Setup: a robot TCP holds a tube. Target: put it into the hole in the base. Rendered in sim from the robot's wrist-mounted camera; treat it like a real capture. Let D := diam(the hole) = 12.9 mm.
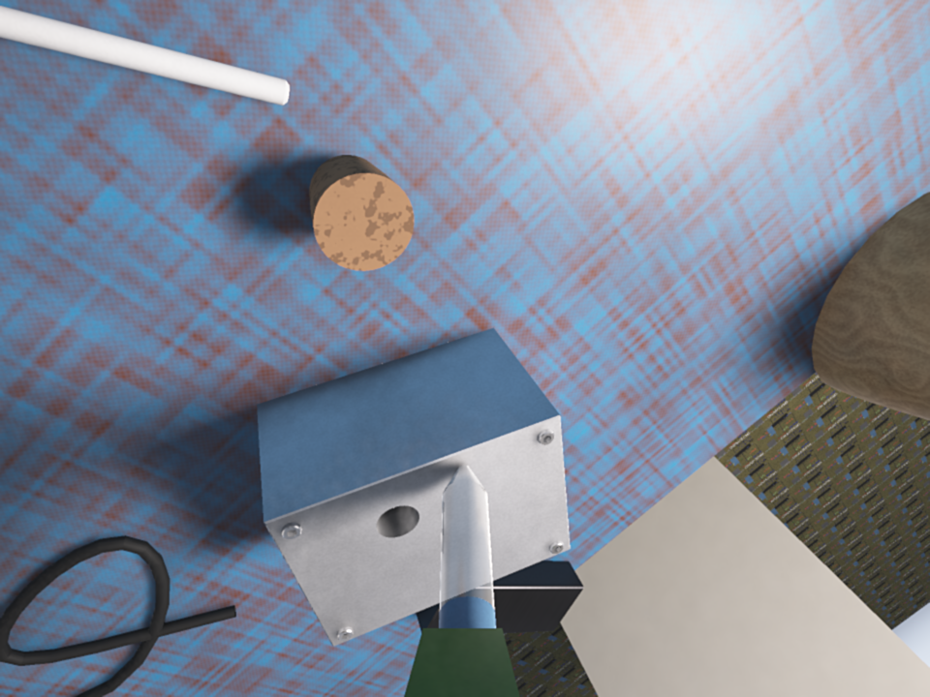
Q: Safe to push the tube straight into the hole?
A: No. Swing the tube's back end 17° to the right and 6° further from the camera, pivoting on its tip. Move the tube 23.0 mm to the left and 10.4 mm further from the camera. Then guide it straight in.
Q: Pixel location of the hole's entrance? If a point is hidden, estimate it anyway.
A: (398, 521)
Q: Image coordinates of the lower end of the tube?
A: (464, 468)
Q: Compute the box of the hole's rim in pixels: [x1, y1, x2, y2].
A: [376, 505, 419, 537]
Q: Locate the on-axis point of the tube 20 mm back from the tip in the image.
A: (465, 523)
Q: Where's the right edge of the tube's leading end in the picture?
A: (469, 467)
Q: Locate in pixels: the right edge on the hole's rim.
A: (418, 513)
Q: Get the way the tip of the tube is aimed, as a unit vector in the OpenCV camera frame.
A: [-0.02, -0.52, 0.86]
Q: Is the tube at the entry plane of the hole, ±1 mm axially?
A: yes
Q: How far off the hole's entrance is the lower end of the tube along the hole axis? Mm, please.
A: 0.6 mm
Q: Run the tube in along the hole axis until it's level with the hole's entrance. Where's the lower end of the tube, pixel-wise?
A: (463, 467)
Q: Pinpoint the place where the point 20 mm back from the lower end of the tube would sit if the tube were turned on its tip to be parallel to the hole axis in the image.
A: (489, 521)
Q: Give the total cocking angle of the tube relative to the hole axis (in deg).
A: 18
